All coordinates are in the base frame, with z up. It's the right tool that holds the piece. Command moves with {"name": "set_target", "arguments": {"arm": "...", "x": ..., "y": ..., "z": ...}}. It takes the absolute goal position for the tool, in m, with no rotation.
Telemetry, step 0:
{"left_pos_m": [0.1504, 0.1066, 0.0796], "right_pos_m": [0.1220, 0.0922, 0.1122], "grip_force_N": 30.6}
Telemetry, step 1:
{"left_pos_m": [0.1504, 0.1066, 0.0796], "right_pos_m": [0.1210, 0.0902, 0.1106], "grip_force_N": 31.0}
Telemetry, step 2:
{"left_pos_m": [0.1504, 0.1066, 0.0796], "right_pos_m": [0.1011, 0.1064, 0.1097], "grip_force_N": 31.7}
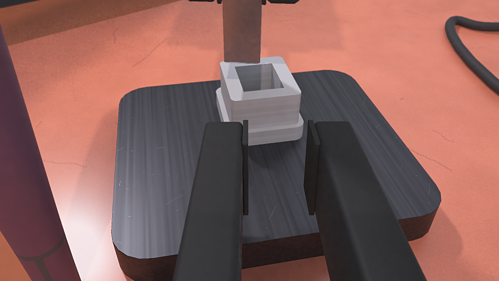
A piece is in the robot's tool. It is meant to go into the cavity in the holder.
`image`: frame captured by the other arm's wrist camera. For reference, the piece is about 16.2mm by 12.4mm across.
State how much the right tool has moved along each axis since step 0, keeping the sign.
[-0.0209, 0.0142, -0.0025]

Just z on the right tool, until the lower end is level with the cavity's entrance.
{"name": "set_target", "arguments": {"arm": "right", "x": 0.1011, "y": 0.1064, "z": 0.0996}}

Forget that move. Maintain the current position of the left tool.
{"name": "set_target", "arguments": {"arm": "left", "x": 0.1504, "y": 0.1066, "z": 0.0796}}
